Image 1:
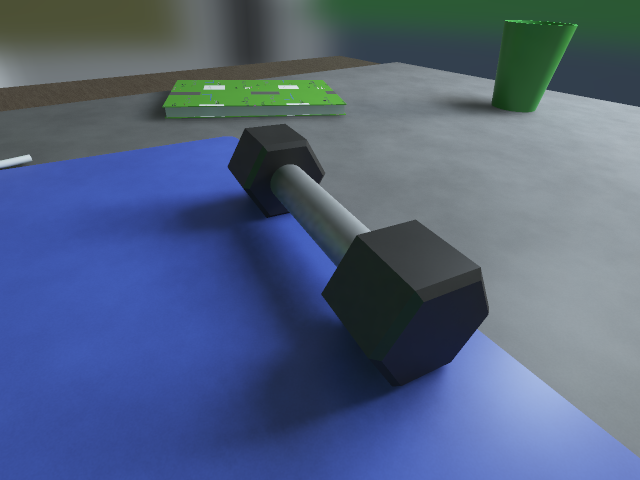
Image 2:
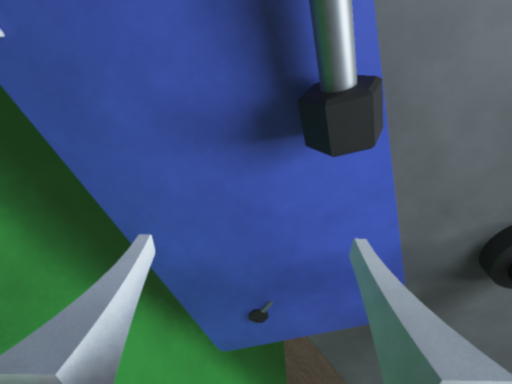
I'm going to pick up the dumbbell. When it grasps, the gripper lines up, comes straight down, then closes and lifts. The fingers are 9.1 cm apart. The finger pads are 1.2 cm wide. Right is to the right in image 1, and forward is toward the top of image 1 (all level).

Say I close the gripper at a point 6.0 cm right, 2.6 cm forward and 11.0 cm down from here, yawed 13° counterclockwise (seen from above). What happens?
It swings in the fingers, since they grip too far from its center of mass.
